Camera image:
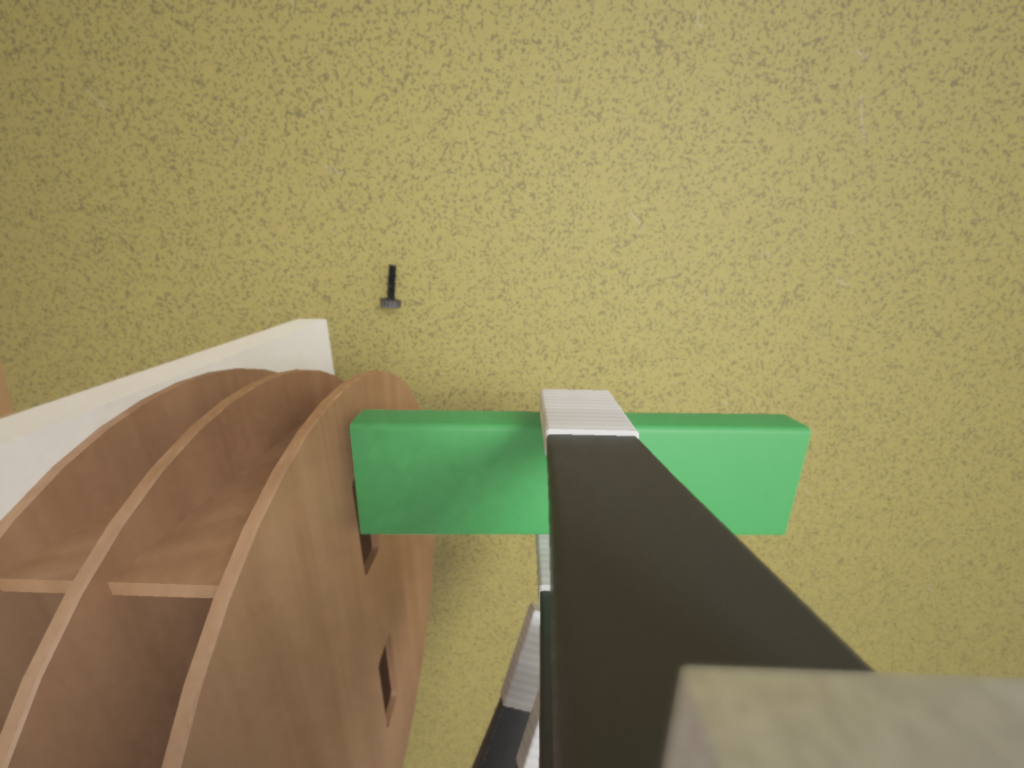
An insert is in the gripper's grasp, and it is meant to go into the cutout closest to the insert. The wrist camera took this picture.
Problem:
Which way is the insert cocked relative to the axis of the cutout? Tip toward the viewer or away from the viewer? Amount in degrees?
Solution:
Toward, 3°
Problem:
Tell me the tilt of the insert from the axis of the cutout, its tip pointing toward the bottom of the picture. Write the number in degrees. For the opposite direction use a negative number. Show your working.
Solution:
Tip at x=363, y=471
50 mm back along its center line: x=535, y=472
If it were straight, that would be at x=536, y=476
The difference has a component of 3.7 px toward the top of the picture
At about 3.52 px/mm, that's 3.7 / 3.52 = 1.1 mm
Its back end leans asin(1.1 / 50) = 1° that way, so its tip points toward the bottom of the picture
Answer: 1
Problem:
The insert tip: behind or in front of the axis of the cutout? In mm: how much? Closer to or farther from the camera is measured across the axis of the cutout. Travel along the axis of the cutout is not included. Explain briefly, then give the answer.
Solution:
Tip at x=363, y=471, cutout at x=366, y=518
Gap along the axis ≈ 2.6 mm
Pushed straight in, it lands at x=354, y=471
Its miss has a component of 18.1 px toward the viewer
Scale that way ≈ 1.25 px/mm
Offset = 18.1 / 1.25 = 14.5 mm
Answer: In front, 14.5 mm
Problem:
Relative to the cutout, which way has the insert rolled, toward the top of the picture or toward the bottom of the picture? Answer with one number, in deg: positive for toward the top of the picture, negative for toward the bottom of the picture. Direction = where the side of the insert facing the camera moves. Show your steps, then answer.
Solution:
Across its tip, its midline runs from x=357, y=415 to x=368, y=523
Matched to the cutout, that would run from x=356, y=416 to x=369, y=521
So it's rolled about 3° toward the top of the picture
Answer: 3
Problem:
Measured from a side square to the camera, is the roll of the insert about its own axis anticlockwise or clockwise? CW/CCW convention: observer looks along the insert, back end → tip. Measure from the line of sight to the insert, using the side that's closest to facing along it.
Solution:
Anticlockwise
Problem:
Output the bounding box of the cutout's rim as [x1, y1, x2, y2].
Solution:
[351, 459, 379, 578]
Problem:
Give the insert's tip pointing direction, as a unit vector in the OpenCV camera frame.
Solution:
[-1.00, -0.01, -0.03]
